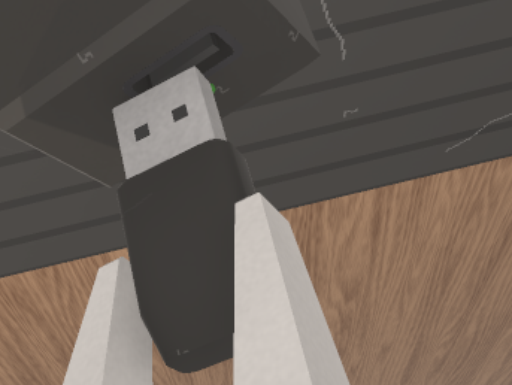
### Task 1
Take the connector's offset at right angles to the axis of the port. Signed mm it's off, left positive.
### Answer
3 mm
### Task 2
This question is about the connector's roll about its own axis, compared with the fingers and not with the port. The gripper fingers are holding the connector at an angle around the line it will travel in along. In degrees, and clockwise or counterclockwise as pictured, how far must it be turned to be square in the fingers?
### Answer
8 degrees, counterclockwise
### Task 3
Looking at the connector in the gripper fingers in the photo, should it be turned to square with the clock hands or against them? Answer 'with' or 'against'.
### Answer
against
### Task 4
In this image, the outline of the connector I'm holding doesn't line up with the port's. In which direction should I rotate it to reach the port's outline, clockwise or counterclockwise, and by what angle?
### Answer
Counterclockwise, 8°.
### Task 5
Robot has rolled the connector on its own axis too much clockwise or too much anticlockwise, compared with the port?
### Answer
clockwise
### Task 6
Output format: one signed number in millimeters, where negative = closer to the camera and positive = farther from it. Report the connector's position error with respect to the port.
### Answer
2
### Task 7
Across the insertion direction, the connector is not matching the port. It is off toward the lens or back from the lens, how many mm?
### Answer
Back from the lens, 2 mm.
